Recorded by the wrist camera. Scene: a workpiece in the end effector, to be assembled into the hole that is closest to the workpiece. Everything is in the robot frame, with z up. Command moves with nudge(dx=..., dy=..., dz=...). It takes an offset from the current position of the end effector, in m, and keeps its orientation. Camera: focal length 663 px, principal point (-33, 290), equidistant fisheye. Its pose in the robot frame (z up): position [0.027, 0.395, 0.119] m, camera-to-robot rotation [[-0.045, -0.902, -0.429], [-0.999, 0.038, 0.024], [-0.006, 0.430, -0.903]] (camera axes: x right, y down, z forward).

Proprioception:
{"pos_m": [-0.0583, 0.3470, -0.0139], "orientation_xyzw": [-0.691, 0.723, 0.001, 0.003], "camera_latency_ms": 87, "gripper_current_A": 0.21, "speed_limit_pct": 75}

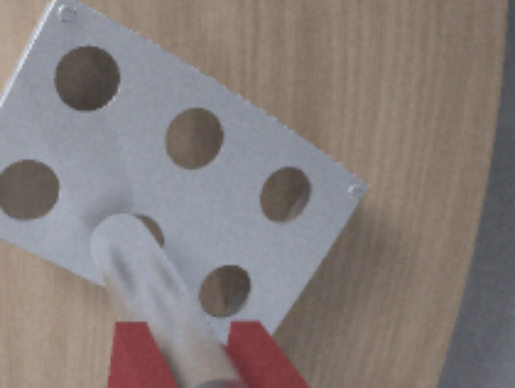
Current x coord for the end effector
-0.0583 m

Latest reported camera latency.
87 ms

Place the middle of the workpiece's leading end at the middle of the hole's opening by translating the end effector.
nudge(dx=-0.0032, dy=-0.0066, dz=-0.0072)
